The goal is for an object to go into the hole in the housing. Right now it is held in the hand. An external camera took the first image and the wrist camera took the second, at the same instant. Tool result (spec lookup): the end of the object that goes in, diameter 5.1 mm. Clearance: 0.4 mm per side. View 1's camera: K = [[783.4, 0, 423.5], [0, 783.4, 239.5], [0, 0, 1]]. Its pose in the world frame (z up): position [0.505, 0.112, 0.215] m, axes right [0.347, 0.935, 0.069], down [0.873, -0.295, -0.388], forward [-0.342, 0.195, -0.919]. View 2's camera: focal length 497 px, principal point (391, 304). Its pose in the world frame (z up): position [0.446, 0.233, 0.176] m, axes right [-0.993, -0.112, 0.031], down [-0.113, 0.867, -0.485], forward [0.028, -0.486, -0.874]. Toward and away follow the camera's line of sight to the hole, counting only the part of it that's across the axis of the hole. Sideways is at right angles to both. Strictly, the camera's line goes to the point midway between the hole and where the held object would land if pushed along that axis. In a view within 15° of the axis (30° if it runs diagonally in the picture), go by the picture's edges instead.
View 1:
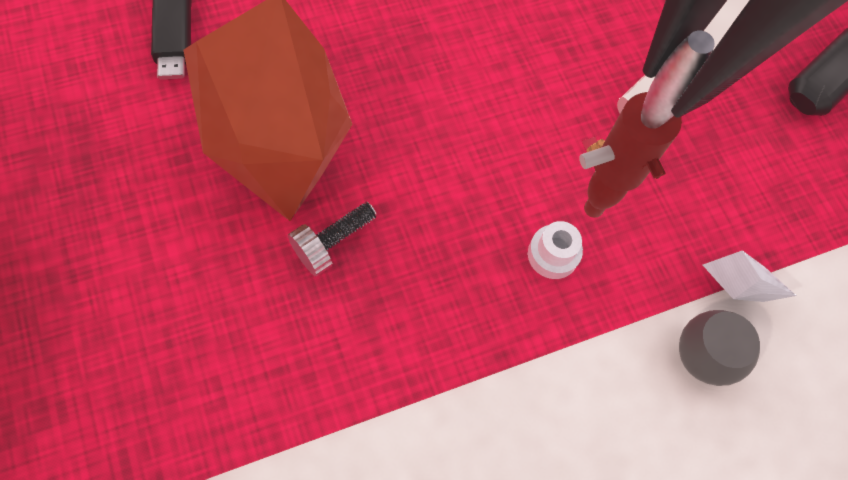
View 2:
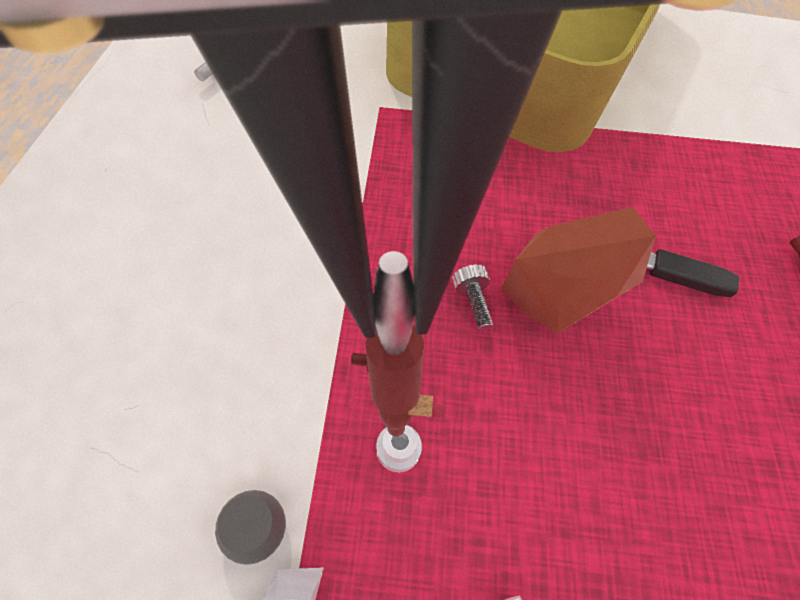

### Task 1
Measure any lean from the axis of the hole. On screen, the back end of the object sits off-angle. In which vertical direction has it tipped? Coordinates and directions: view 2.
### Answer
Up
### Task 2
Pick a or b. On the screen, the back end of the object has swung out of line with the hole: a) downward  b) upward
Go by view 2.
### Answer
b
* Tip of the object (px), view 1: (593, 208)
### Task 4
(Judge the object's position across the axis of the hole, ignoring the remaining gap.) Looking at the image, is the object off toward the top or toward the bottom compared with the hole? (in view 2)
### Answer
It's off toward the bottom of the image.
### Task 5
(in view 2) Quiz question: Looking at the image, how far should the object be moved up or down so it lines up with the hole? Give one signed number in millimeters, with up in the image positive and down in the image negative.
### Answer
+2.0 mm
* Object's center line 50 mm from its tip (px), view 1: (652, 117)
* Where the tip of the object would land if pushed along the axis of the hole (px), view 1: (572, 243)
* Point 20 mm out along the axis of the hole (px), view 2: (403, 424)
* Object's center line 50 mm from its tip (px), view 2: (394, 344)
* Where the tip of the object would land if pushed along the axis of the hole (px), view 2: (393, 447)
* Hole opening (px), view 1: (562, 239)
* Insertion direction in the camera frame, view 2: [-0.03, 0.49, 0.87]
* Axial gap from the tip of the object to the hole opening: 23.0 mm
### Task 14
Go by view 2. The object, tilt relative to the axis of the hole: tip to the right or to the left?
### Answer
Right
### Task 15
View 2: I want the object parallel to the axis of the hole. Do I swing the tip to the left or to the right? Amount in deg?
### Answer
Left, 2.5°
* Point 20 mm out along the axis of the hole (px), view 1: (579, 209)
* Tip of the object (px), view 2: (396, 428)
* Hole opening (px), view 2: (400, 441)
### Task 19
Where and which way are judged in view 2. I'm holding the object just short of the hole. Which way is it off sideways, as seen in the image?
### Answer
Left.
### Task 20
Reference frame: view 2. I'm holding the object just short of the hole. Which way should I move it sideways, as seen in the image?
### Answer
Right.
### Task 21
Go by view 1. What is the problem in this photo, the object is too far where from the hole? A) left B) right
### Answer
B
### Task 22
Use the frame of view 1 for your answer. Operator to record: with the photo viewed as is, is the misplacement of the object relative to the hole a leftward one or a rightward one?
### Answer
Rightward
